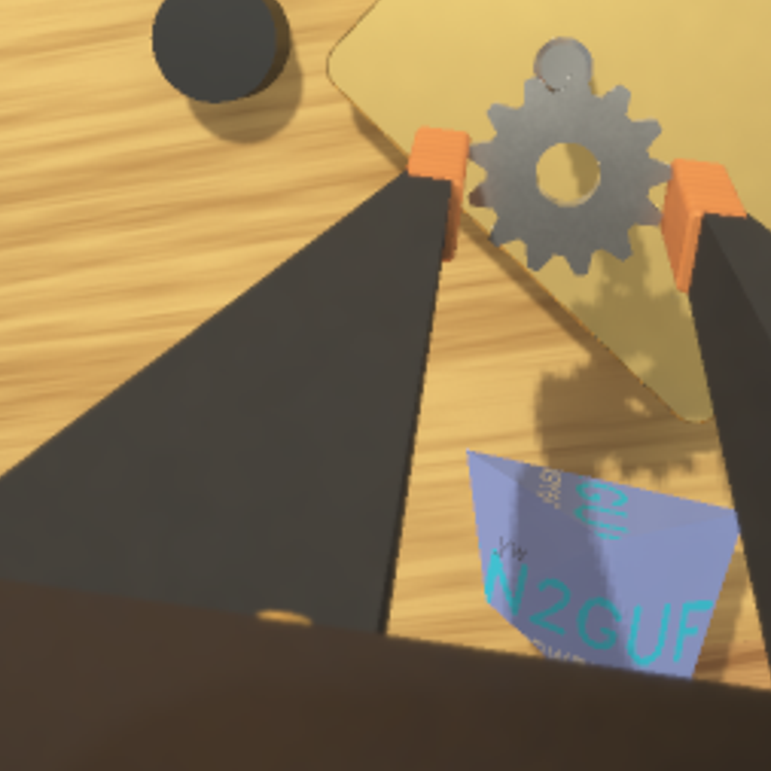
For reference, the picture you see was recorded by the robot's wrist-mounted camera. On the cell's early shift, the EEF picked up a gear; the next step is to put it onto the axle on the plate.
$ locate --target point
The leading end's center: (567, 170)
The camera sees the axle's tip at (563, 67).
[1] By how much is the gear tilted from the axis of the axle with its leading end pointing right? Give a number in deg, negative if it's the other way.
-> 0
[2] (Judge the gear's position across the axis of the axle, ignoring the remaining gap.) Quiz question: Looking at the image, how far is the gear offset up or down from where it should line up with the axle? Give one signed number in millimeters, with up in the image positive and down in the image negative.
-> -13.1 mm
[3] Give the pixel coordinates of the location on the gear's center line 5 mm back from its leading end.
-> (567, 172)
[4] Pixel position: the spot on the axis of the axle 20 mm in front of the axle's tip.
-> (563, 71)
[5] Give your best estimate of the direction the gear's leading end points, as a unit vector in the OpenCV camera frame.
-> [0.11, -0.09, 0.99]
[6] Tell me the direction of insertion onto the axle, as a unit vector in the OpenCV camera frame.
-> [0.12, -0.11, 0.99]
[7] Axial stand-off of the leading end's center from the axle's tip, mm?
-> Can't tell exactly when looking along the axis: probably 0 to 13 mm. A side view would settle it.
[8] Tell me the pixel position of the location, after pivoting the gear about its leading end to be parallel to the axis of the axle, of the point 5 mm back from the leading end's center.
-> (567, 173)
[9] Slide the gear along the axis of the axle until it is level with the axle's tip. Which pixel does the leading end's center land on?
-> (567, 168)
